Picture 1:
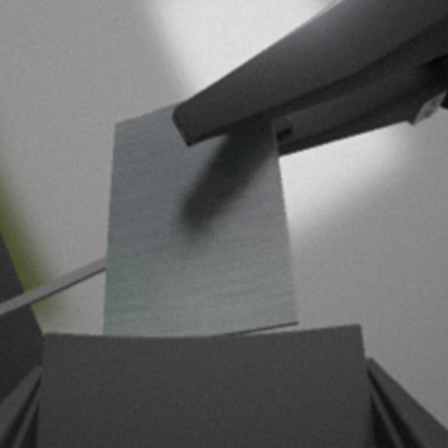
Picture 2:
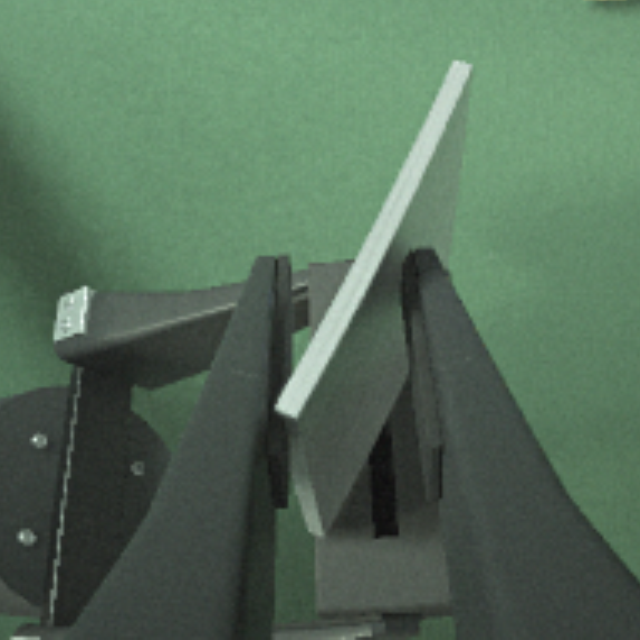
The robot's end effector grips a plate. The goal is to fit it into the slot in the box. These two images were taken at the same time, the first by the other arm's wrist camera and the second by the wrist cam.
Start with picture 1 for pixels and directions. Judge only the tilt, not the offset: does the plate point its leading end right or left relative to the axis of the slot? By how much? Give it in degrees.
right, 0.6°
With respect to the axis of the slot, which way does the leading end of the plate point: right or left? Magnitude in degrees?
right, 0.6°
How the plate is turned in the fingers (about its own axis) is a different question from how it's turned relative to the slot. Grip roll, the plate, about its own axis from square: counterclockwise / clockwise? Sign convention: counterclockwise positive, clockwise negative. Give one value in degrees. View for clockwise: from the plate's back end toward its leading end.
-26.5
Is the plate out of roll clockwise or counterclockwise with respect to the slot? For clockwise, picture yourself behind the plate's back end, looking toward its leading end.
clockwise
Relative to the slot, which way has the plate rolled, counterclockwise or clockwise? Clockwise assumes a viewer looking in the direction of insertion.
clockwise
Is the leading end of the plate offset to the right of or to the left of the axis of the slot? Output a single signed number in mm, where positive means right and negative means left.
3.3
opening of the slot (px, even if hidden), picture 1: [182, 344]
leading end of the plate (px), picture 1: [193, 339]
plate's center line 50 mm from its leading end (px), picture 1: [189, 195]
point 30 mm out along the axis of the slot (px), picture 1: [182, 253]
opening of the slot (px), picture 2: [377, 400]
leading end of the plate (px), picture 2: [382, 410]
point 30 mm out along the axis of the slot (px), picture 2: [378, 355]
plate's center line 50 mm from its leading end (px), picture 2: [385, 327]
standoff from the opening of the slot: 1.7 mm
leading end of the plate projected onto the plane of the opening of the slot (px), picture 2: [382, 412]
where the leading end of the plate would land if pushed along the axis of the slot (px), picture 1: [193, 344]
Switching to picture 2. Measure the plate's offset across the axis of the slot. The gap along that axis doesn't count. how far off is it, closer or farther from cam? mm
closer, 3.2 mm
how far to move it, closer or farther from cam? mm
farther, 3.2 mm
